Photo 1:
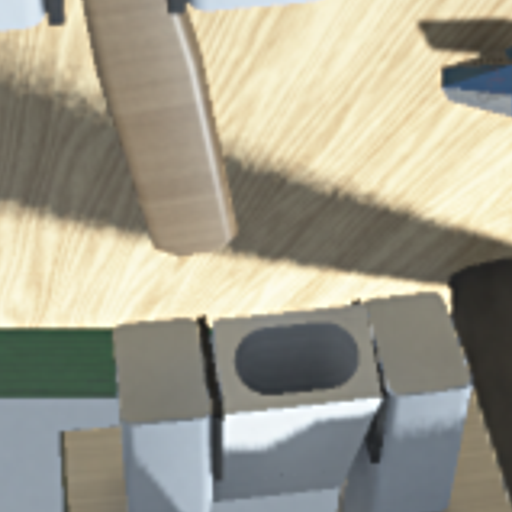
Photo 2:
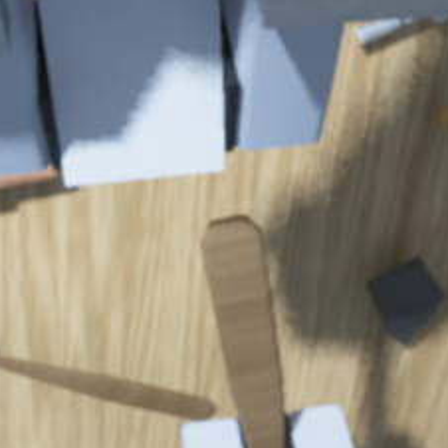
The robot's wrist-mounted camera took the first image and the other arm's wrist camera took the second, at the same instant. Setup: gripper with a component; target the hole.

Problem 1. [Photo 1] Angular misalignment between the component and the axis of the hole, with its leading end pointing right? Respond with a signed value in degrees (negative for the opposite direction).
8

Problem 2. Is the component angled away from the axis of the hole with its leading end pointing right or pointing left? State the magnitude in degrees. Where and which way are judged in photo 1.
8° right

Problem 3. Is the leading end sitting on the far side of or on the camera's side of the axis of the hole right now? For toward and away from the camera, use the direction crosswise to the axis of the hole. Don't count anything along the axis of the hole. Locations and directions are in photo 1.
Far side

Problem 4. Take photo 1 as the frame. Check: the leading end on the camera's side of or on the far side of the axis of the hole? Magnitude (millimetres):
4.9 mm to the far side

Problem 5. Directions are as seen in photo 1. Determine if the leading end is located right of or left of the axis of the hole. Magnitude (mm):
16.8 mm left

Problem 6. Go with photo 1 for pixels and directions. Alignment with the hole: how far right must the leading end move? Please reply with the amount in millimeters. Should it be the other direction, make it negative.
16.8

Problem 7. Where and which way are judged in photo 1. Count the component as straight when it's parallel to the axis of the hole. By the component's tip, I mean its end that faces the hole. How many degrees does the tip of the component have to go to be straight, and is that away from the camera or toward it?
2°, toward the camera

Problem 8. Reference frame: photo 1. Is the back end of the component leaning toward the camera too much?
Yes
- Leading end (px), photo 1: (197, 247)
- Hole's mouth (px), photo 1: (297, 358)
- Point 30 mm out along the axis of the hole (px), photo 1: (318, 275)
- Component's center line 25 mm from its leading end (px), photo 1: (174, 160)
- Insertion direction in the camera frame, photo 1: [0.06, 0.53, 0.85]
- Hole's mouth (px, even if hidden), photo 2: (141, 149)
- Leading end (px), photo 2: (227, 220)
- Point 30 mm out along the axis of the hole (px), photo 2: (153, 293)
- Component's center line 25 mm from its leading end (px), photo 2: (245, 317)
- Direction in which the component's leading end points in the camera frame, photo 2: [-0.24, -0.77, -0.59]
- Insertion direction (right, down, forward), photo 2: [-0.10, -0.80, -0.60]
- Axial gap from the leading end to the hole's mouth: 22.8 mm
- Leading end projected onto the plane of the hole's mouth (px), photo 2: (225, 111)
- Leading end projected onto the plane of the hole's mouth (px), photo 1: (193, 312)

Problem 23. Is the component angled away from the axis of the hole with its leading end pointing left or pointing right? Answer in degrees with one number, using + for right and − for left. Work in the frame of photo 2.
-8

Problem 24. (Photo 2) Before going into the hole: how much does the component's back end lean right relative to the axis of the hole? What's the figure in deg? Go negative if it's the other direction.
8
